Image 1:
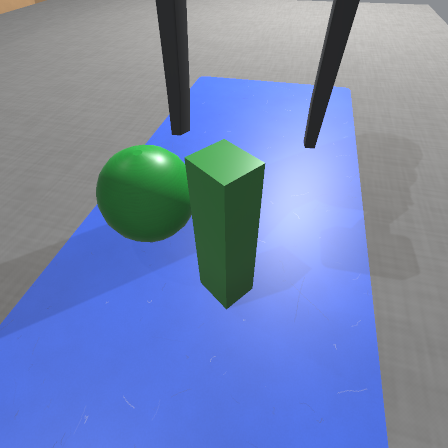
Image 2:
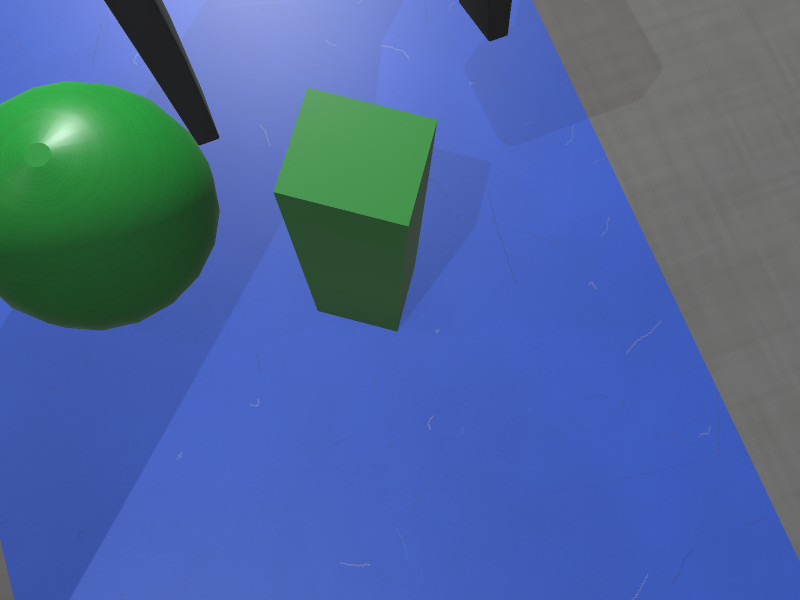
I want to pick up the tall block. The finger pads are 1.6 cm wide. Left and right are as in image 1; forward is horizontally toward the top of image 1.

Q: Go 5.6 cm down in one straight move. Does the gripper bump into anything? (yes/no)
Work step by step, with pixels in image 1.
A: Path of the gripper's tip: (242, 138) to (240, 219)
Height above the table: 10.4 cm to 4.8 cm
Nothing is in the way.
Answer: no
